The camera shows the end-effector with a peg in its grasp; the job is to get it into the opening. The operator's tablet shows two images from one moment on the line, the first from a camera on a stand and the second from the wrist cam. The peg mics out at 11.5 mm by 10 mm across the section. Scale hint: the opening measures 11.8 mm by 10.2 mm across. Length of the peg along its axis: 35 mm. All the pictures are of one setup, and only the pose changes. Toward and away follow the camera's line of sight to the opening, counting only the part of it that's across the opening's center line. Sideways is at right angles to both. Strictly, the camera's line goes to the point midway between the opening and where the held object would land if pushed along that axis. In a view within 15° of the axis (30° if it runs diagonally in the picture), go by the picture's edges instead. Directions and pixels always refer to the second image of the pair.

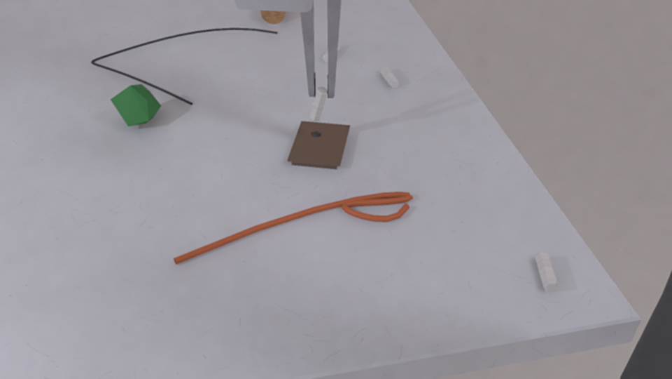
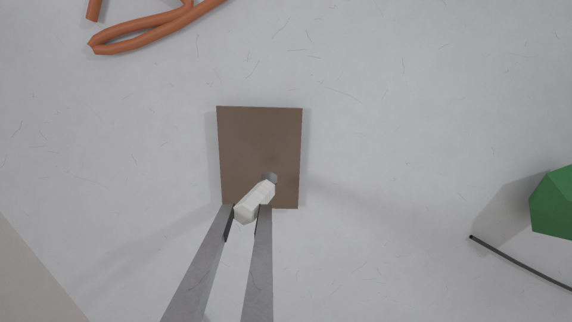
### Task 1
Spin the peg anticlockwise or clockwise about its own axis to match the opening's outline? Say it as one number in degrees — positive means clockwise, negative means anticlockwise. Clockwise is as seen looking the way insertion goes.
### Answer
2

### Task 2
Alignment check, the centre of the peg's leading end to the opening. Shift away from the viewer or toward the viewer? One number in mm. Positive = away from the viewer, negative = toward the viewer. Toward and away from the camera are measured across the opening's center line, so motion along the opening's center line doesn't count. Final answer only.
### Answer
5.3

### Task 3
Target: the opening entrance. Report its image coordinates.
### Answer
(269, 179)

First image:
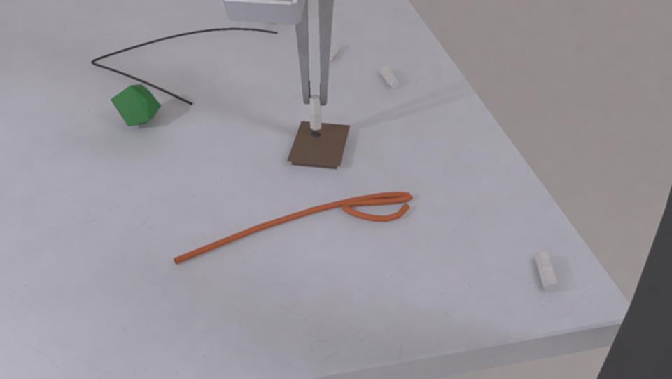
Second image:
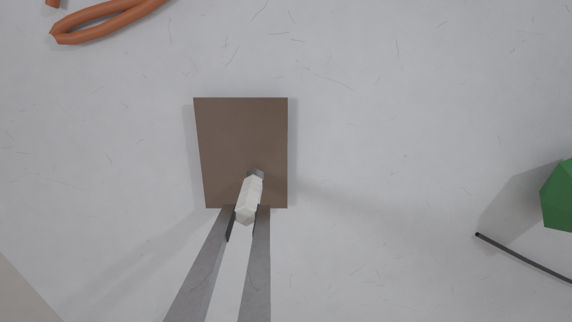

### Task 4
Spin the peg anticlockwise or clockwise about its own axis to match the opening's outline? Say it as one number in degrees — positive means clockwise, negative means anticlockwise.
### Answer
0

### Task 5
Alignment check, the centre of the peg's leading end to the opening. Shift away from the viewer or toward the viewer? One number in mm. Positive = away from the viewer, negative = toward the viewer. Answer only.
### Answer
0.0

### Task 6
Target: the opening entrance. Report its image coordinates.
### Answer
(254, 176)

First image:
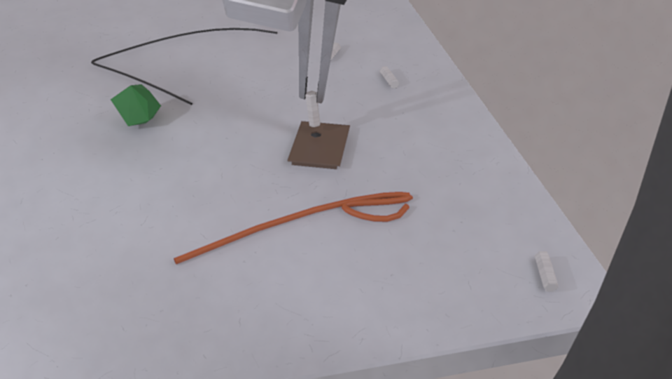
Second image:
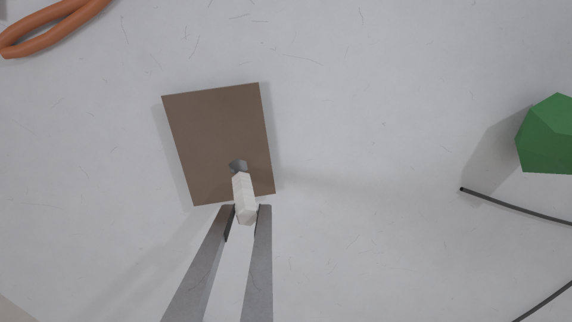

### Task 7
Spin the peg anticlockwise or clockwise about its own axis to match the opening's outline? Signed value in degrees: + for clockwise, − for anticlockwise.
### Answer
2

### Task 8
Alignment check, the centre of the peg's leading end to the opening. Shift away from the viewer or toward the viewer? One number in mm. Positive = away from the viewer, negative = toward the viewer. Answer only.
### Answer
-3.0

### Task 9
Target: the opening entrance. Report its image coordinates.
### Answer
(238, 167)

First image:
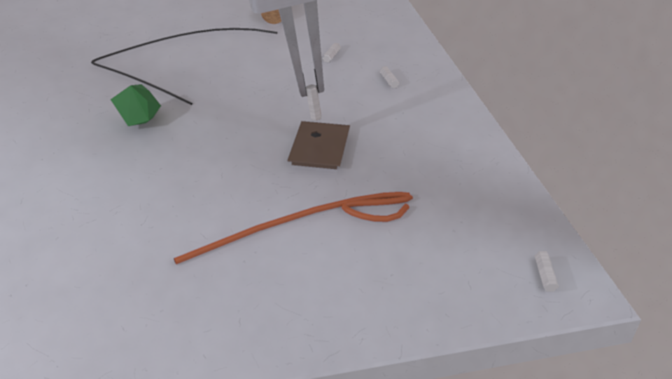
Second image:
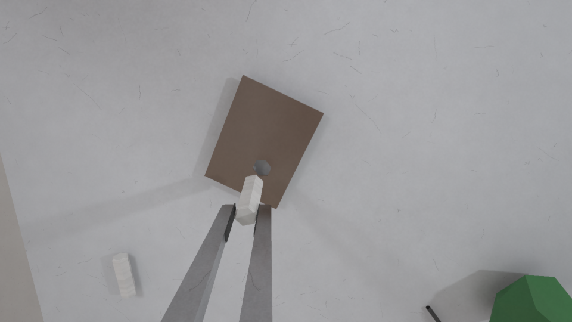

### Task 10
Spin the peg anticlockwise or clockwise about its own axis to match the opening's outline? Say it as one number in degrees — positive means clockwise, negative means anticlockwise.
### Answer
6

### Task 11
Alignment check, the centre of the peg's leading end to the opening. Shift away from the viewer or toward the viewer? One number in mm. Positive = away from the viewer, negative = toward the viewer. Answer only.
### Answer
-3.1

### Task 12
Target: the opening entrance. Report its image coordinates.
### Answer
(261, 168)

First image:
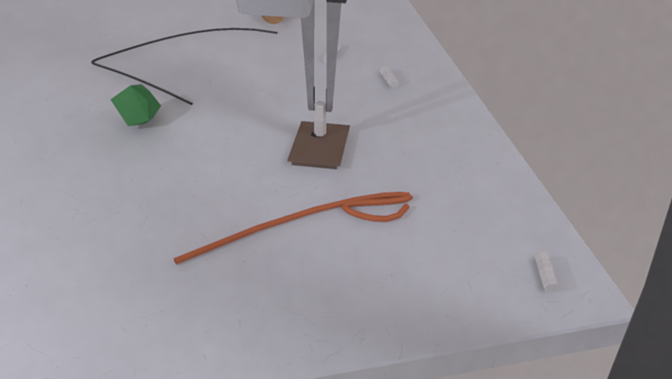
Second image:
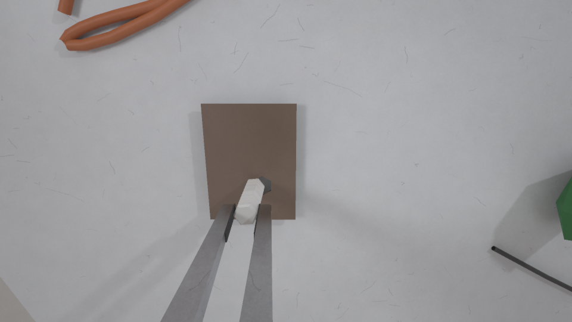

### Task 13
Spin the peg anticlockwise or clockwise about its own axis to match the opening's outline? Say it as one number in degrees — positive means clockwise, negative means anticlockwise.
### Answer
-24

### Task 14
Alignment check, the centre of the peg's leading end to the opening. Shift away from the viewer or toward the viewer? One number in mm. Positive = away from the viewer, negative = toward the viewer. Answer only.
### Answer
-1.1

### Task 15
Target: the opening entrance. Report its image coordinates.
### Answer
(262, 185)

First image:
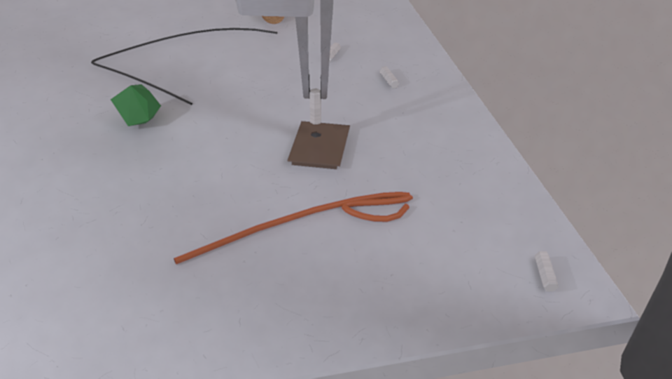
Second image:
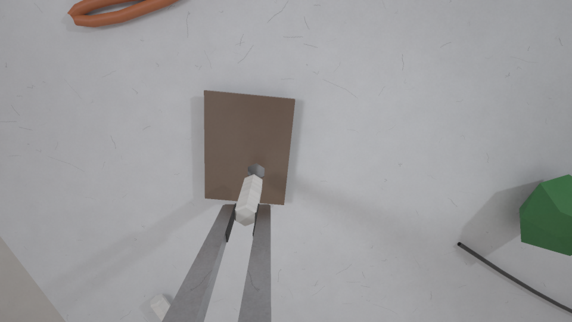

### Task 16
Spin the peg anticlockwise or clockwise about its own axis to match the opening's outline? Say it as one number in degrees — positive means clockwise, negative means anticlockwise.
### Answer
0

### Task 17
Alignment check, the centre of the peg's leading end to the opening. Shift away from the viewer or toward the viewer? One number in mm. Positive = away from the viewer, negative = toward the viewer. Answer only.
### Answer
0.0

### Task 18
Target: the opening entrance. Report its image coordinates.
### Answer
(255, 172)
